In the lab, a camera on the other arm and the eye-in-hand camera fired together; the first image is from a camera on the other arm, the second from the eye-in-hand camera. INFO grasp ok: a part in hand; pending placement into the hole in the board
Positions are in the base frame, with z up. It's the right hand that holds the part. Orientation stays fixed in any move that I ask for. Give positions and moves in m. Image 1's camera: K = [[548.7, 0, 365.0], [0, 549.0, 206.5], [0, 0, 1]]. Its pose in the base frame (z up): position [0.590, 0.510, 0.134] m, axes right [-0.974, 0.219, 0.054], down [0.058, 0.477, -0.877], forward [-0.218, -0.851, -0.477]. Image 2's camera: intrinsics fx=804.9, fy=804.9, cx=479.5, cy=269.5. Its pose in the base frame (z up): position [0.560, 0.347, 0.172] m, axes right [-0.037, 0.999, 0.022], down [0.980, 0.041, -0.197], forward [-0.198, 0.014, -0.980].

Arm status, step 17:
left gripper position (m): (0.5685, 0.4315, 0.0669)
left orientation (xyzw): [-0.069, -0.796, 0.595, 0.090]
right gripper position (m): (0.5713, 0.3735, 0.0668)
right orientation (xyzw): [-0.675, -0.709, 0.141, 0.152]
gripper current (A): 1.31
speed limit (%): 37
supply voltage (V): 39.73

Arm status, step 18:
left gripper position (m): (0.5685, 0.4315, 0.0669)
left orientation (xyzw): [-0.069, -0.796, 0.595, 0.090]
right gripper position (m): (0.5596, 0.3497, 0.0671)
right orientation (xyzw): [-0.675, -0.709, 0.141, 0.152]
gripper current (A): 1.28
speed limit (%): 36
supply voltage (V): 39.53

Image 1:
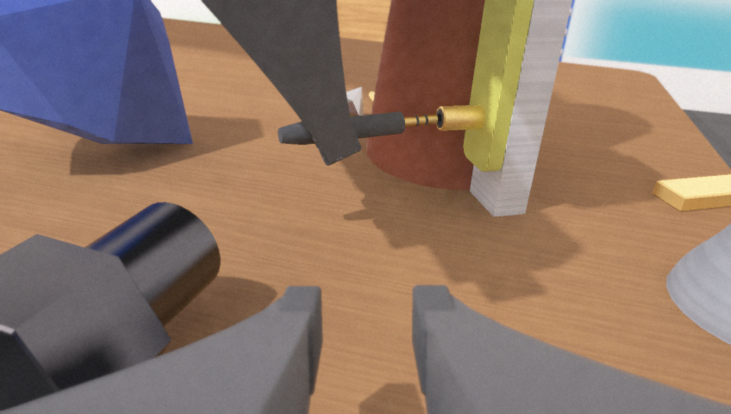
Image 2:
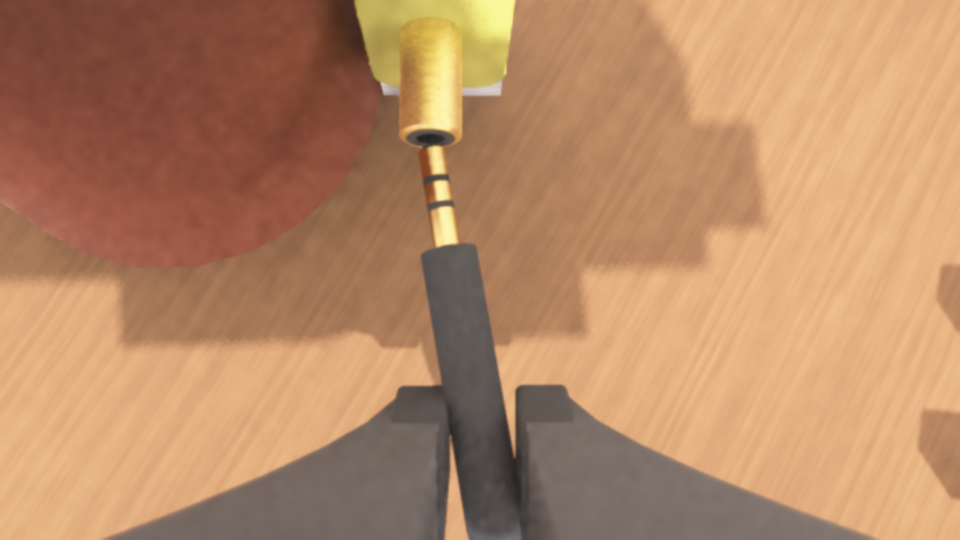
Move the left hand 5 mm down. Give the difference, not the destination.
(0.0000, 0.0000, -0.0050)

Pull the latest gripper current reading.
1.28 A
